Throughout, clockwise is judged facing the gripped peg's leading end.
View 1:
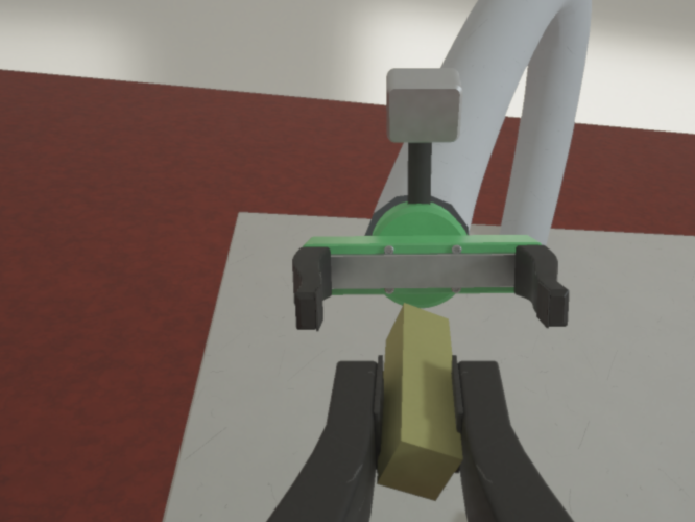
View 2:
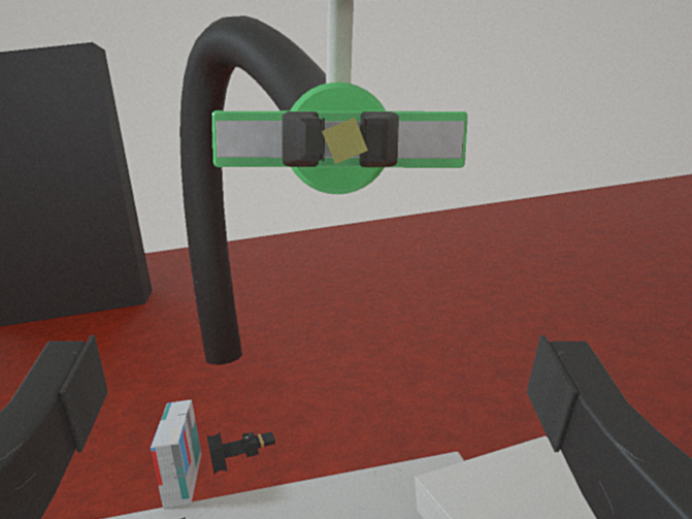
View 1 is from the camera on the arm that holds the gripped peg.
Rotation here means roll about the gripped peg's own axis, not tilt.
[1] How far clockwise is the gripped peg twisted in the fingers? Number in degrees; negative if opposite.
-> -23
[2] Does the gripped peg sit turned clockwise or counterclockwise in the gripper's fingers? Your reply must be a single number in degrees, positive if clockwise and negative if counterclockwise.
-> -23
